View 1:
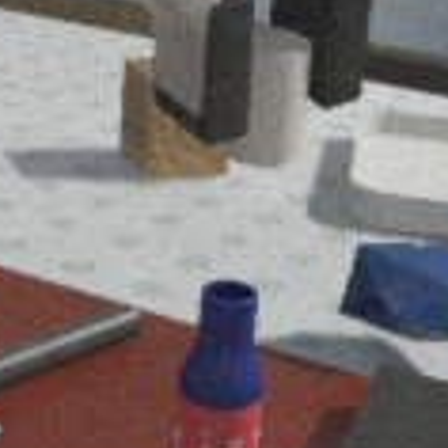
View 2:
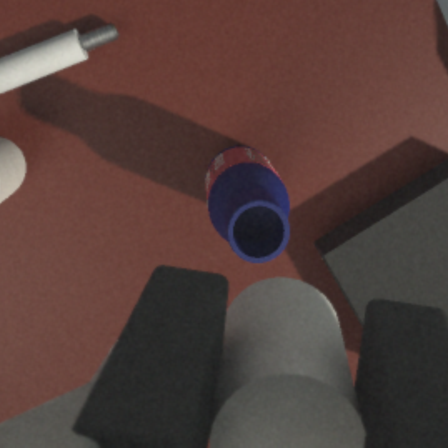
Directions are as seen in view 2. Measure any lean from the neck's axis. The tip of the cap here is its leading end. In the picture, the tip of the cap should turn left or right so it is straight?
left

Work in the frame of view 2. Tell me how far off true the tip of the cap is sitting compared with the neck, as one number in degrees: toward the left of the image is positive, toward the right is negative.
-8°

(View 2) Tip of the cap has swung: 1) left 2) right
2

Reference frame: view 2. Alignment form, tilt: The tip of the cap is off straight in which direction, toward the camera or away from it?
The tip is off straight by 3° toward the camera.

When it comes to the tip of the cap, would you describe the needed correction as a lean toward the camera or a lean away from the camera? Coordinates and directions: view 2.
Away

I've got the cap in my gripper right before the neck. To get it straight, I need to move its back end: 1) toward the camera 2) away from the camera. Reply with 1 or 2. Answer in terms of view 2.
1

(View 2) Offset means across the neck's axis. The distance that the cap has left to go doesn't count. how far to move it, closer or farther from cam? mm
closer, 4.9 mm

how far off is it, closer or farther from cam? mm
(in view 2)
farther, 4.9 mm

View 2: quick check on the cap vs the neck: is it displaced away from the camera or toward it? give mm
away from the camera, 4.9 mm

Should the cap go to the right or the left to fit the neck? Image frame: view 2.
It should go to the right.
